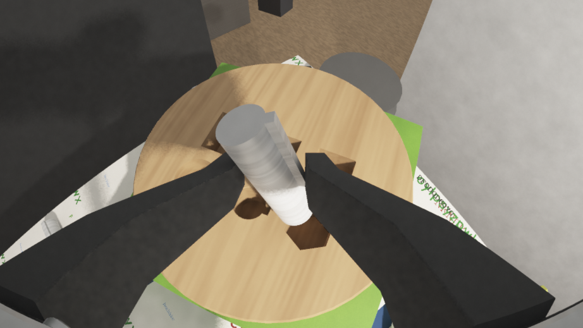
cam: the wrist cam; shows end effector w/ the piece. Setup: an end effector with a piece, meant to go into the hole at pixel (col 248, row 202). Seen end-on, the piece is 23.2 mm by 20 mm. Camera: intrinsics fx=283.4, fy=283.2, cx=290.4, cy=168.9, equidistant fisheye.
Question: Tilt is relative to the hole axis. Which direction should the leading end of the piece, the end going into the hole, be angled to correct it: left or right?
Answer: left
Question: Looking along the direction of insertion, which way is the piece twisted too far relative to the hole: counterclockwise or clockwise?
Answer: counterclockwise
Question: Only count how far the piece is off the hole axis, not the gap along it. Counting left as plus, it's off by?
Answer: -25.8 mm
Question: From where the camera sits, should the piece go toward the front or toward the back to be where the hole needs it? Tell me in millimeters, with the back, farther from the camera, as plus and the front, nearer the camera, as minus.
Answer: +12.3 mm
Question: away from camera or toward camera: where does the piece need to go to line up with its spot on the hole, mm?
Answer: away from camera, 12.3 mm
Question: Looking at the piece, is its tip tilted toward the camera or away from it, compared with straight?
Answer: toward
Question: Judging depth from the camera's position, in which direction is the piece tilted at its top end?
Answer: Away from the camera's position
